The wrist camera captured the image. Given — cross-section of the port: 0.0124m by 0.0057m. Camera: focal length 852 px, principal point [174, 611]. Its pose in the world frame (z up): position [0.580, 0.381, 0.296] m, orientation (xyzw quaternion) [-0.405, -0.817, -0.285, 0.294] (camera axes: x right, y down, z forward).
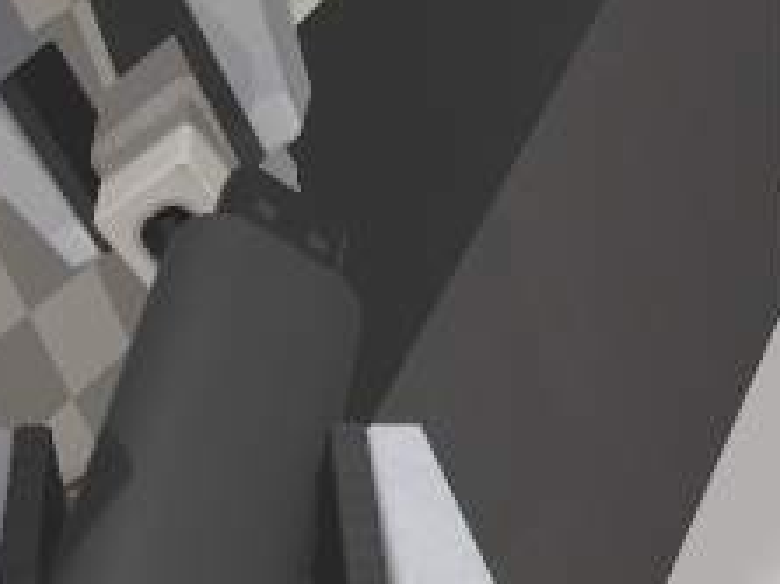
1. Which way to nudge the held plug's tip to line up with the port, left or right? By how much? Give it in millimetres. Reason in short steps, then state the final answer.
Leading end at [284, 213], port at [193, 262]
Gap along the axis ≈ 1.6 mm
Pushed straight in, it lands at [284, 203]
Its miss has a component of 89.0 px right
Scale that way ≈ 10.65 px/mm
Offset = 89.0 / 10.65 = 8.4 mm
=> 8.4 mm left
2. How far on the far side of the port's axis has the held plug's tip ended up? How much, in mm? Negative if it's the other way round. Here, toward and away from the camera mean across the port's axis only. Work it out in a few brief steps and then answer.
Leading end at [284, 213], port at [193, 262]
Gap along the axis ≈ 1.6 mm
Pushed straight in, it lands at [284, 203]
Its miss has a component of 58.9 px towards the camera
Scale that way ≈ 9.86 px/mm
Offset = 58.9 / 9.86 = 6.0 mm
=> -6.0
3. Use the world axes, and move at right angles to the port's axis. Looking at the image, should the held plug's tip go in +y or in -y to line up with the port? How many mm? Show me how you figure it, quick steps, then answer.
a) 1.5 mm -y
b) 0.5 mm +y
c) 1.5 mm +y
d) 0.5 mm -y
Move right ≈ -8.4 mm, along [-0.46, 0.46, 0.76]
Move away from the camera ≈ 6.0 mm, along [0.24, 0.89, -0.39]
y: -8.4 × 0.46 + 6.0 × 0.89 = 1.5 mm
=> c
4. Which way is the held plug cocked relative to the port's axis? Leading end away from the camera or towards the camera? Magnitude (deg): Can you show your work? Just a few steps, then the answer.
If it were straight, the held plug would be seen about 31° from end-on
It's seen about 39° from end-on
Its tail end leans 39 - 31 = 8° away from the camera, so its leading end points towards the camera
=> 8 degrees towards
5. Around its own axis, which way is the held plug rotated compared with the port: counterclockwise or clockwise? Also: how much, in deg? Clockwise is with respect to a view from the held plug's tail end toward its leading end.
25 degrees counterclockwise
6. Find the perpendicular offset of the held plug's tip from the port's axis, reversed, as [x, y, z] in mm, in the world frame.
[5.3, 1.4, -8.7]
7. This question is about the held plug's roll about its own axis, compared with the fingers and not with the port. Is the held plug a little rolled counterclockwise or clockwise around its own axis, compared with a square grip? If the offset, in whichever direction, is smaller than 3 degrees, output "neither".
clockwise
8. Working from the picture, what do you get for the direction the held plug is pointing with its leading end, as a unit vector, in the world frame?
[-0.95, -0.02, -0.31]
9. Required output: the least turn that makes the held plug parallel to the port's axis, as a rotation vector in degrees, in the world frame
[1, -13, -1]
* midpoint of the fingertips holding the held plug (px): [189, 482]
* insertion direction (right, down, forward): [0.06, -0.83, 0.56]
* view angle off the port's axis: 34 degrees
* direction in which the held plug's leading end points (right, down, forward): [0.24, -0.87, 0.43]
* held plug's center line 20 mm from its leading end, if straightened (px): [288, 360]
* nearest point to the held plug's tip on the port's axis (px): [193, 272]
